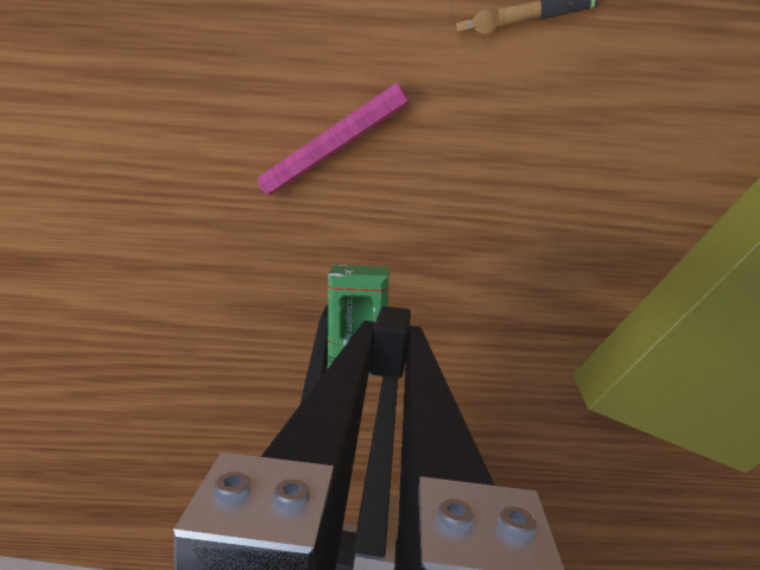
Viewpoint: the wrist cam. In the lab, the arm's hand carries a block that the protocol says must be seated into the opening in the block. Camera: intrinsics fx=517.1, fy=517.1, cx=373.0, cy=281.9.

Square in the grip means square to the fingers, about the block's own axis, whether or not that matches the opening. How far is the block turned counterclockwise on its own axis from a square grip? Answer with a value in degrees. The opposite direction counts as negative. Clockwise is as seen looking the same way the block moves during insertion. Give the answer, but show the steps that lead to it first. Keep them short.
Across its leading end, its midline runs from [381, 327] to [407, 329]
Square in the fingers, that would run from [381, 326] to [406, 330]
So it's rolled about 2° counterclockwise
=> 2

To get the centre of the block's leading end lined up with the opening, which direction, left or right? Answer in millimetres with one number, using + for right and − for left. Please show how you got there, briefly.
Leading end at [394, 328], opening at [356, 319]
Gap along the axis ≈ 4.5 mm
Pushed straight in, it lands at [394, 324]
Its miss has a component of 38.2 px right
Scale that way ≈ 2.69 px/mm
Offset = 38.2 / 2.69 = 14.2 mm
=> -14.2
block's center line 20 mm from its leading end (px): [388, 349]
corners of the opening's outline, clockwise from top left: [341, 296], [373, 297], [372, 342], [340, 340]
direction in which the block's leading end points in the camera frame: [0.13, -0.26, 0.96]
